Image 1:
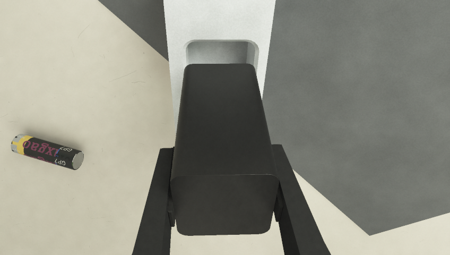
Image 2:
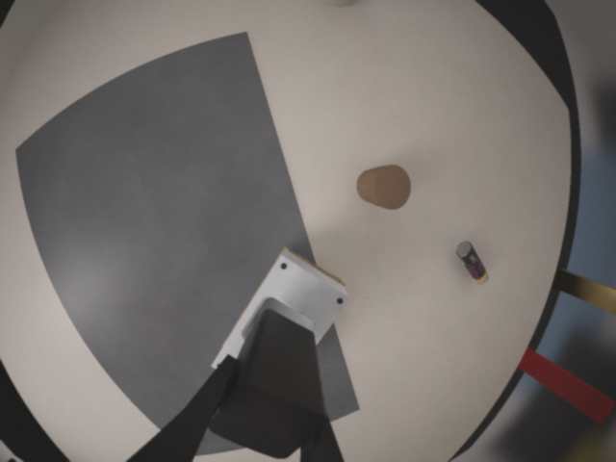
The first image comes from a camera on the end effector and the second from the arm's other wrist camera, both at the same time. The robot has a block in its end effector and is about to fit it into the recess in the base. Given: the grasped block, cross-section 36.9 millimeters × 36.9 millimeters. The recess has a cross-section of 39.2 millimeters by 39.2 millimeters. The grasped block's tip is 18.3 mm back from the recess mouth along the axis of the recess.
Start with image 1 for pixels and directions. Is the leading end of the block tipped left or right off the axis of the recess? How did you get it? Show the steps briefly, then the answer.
Leading end at (219, 93)
50 mm back along its center line: (222, 160)
If it were straight, that would be at (225, 160)
The difference has a component of 3.3 px left
At about 2.35 px/mm, that's 3.3 / 2.35 = 1.4 mm
Its rear end leans asin(1.4 / 50) = 2° that way, so its leading end points right
Answer: Right
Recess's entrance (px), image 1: (220, 74)
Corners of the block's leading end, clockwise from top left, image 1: (183, 63), (256, 63), (251, 119), (188, 120)
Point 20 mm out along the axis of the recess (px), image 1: (222, 93)
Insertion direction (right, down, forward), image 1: [-0.06, -0.65, 0.76]
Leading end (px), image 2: (277, 342)
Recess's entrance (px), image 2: (277, 330)
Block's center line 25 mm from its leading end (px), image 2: (274, 363)
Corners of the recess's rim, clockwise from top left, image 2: (268, 295), (316, 323), (287, 362), (241, 336)
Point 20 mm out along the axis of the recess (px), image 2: (274, 343)
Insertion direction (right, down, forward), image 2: [-0.01, -0.03, 1.00]
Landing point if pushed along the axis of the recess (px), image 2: (280, 330)
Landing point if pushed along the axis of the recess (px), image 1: (218, 76)
